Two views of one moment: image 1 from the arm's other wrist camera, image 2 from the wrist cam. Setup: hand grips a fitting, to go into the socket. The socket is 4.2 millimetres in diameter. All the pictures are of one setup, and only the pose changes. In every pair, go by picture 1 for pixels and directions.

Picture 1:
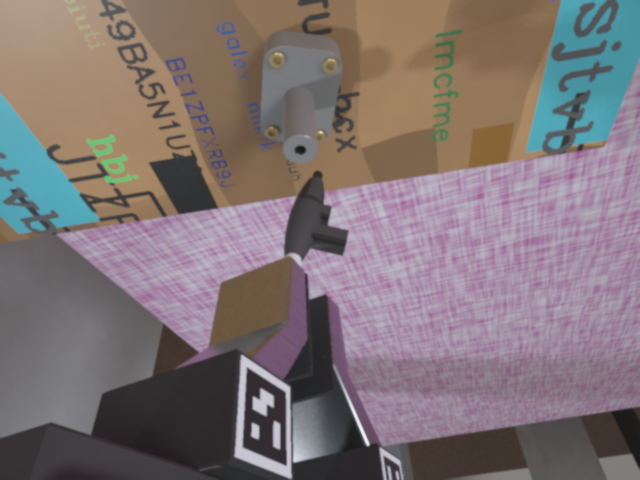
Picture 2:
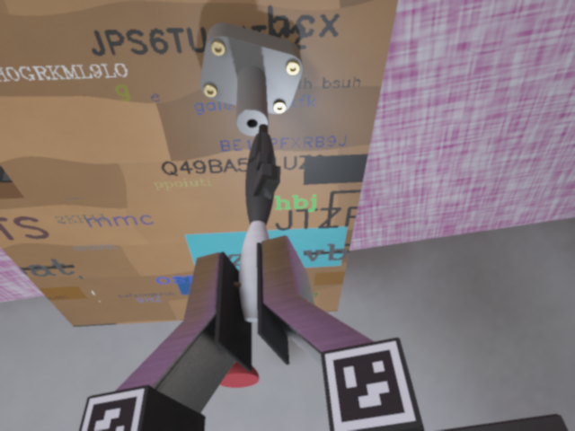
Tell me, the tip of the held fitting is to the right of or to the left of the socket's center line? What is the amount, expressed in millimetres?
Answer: right, 6.2 mm
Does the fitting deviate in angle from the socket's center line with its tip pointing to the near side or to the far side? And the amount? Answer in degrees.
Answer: far side, 3°
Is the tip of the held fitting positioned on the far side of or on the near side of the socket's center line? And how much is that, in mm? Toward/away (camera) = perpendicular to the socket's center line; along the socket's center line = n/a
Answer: far side, 3.9 mm
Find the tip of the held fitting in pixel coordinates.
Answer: (318,174)
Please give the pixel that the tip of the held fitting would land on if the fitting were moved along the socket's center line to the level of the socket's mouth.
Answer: (316,157)

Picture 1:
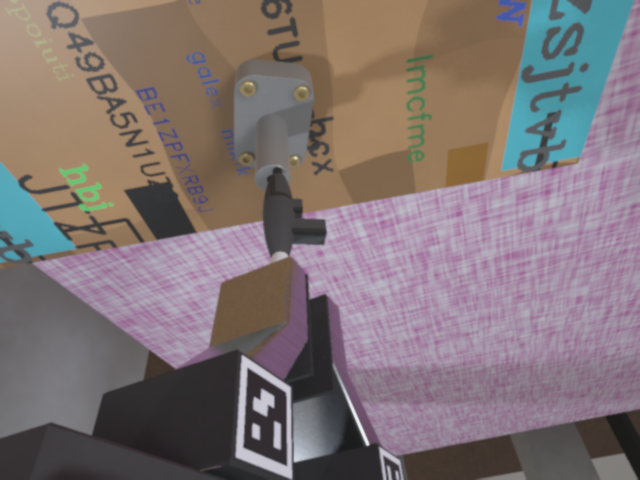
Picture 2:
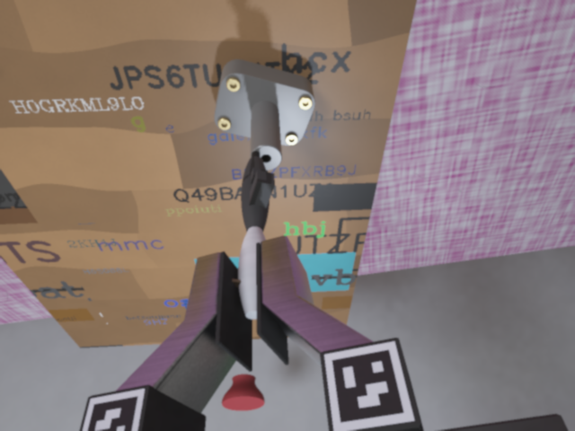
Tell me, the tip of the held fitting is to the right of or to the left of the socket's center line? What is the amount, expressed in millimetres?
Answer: right, 1.8 mm
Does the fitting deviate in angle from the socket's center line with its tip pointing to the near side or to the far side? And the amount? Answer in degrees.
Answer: 0°
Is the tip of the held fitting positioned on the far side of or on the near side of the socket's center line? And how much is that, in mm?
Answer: near side, 4.7 mm
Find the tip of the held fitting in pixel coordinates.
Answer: (277,170)
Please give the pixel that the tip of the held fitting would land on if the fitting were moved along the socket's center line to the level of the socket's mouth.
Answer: (277,169)

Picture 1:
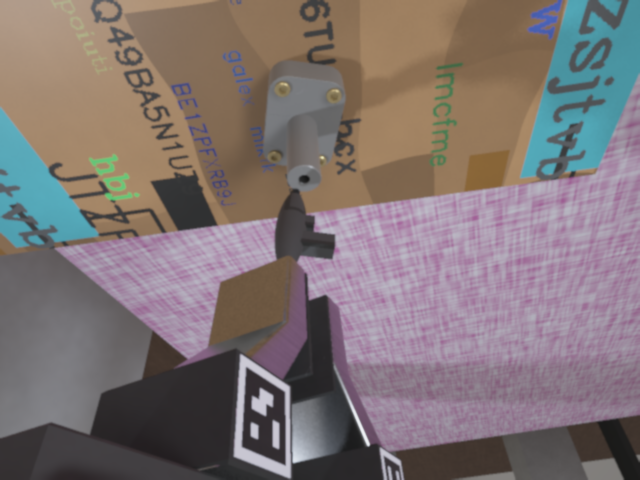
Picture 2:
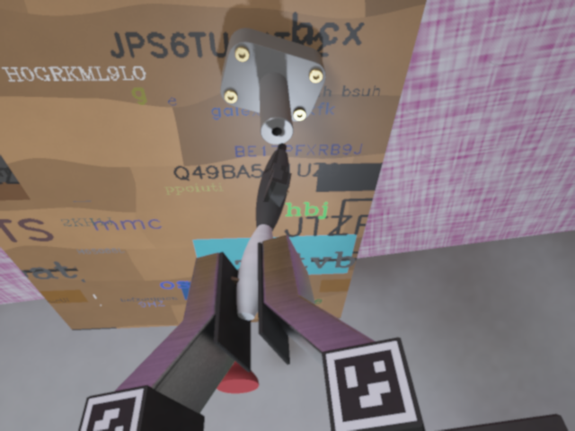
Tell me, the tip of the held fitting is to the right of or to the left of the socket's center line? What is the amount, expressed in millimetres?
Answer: left, 3.6 mm
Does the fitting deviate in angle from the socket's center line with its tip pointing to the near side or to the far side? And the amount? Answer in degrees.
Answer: far side, 11°
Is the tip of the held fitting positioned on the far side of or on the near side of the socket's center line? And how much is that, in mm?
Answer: far side, 2.6 mm
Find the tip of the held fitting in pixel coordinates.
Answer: (295,192)
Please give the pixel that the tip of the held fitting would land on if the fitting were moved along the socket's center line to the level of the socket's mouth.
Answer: (295,184)
